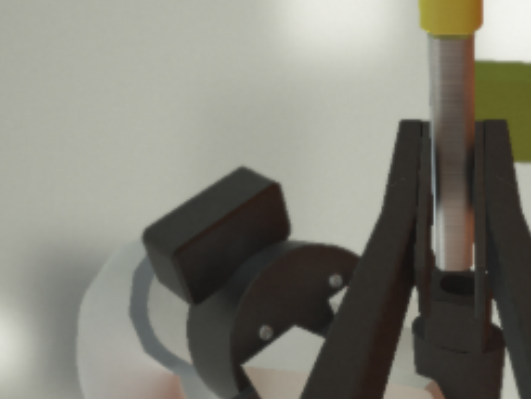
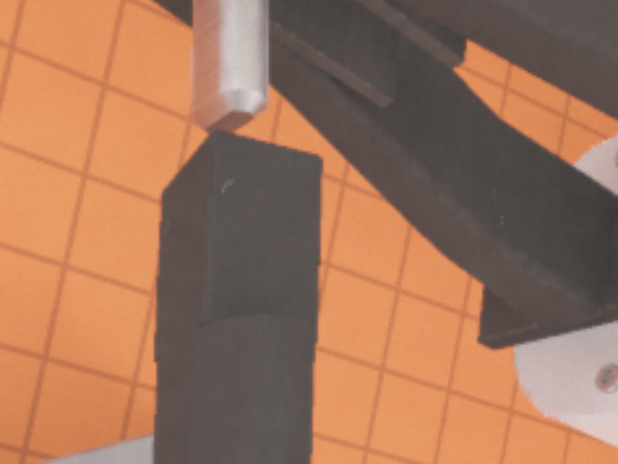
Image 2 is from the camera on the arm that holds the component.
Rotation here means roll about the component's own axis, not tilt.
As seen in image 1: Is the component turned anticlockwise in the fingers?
Yes
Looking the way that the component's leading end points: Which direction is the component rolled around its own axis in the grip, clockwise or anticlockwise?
Clockwise
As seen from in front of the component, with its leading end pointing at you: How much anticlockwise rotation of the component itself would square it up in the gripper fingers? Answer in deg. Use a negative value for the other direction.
-26
